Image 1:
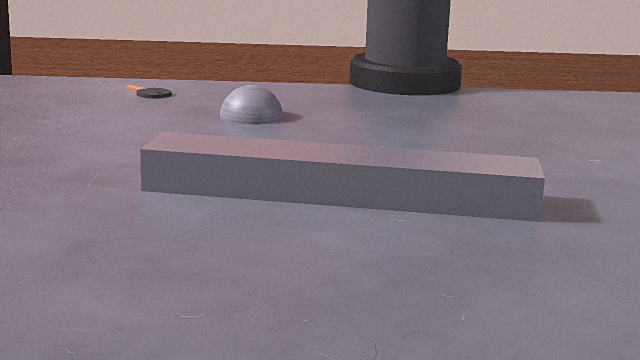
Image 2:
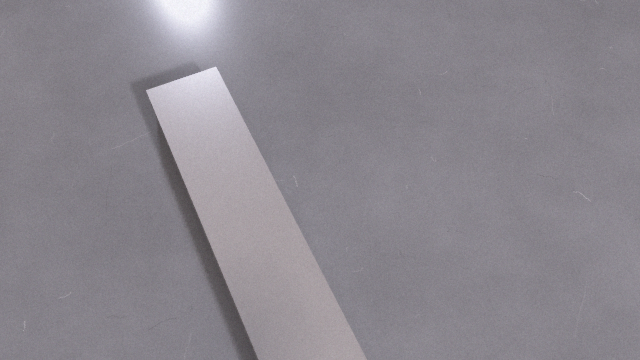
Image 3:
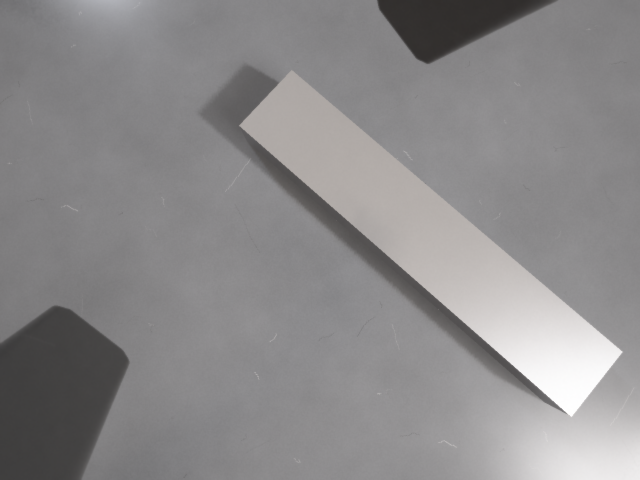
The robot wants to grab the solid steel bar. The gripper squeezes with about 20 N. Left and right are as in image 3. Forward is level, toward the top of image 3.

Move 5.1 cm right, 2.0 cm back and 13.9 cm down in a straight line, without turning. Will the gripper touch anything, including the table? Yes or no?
Yes
